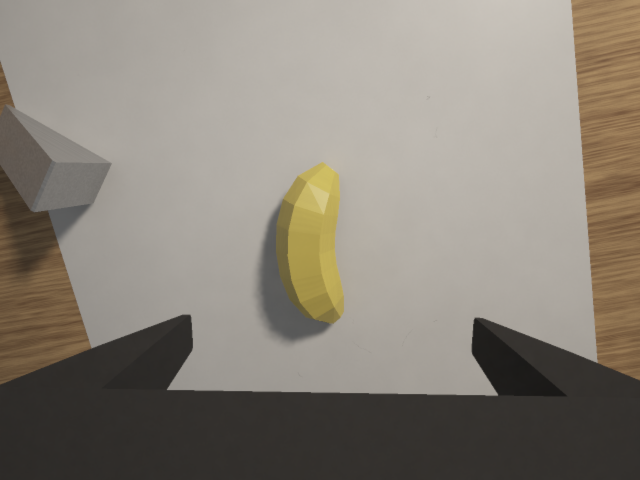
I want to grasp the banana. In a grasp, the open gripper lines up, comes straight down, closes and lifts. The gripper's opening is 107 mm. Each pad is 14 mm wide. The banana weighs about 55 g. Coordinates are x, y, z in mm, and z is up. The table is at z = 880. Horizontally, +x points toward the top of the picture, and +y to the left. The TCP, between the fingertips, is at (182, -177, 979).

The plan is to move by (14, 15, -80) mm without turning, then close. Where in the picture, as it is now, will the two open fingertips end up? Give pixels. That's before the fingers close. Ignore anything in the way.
(213, 251) and (398, 252)

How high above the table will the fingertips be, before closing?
19 mm

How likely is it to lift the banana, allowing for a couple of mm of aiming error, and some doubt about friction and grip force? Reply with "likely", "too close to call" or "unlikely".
too close to call

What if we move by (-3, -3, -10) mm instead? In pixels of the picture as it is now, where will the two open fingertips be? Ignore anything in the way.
(207, 328) and (469, 331)

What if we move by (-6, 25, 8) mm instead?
(119, 355) and (409, 359)

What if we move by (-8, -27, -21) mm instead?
(271, 328) and (518, 331)

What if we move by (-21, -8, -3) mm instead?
(216, 376) and (485, 380)

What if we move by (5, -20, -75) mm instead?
(272, 268) and (461, 270)

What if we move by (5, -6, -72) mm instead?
(247, 270) and (439, 271)

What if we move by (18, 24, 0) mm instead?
(125, 285) and (409, 287)
